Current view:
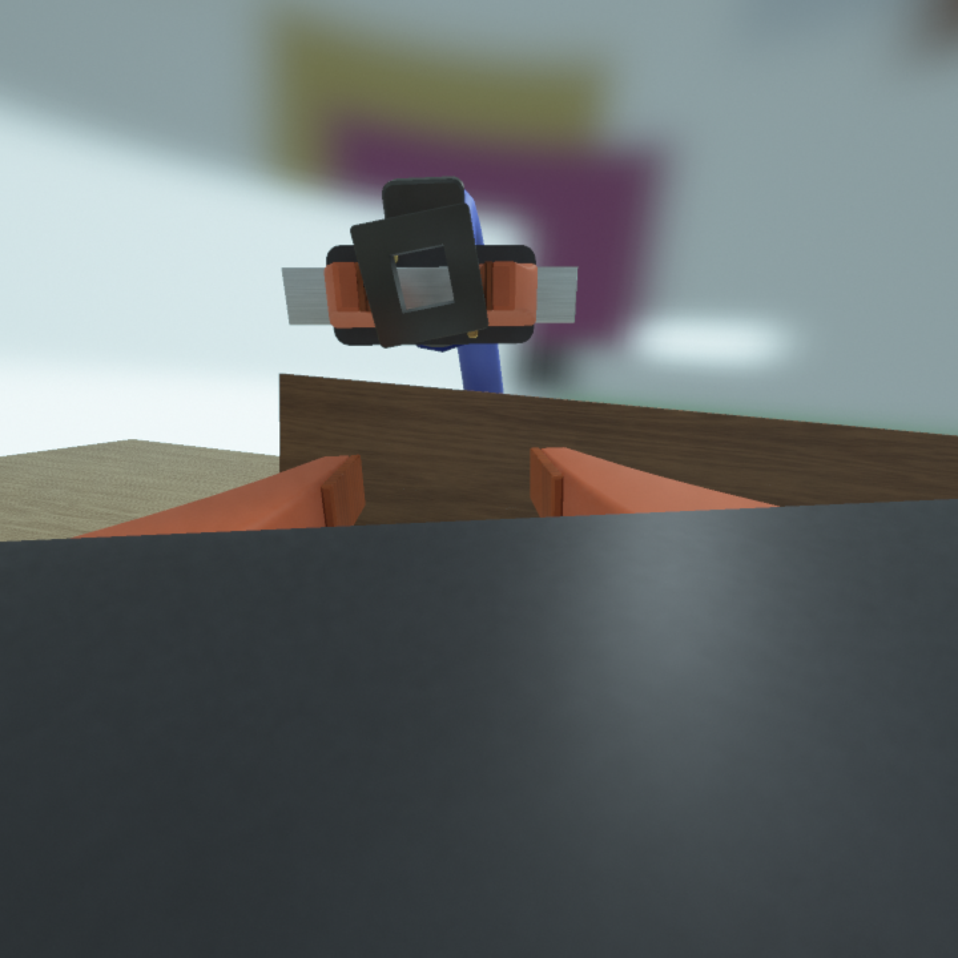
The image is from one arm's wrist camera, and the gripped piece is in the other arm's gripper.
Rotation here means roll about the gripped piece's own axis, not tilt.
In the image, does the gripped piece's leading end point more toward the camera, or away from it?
toward
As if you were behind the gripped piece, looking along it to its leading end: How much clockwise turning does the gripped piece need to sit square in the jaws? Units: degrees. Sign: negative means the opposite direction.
-10.2
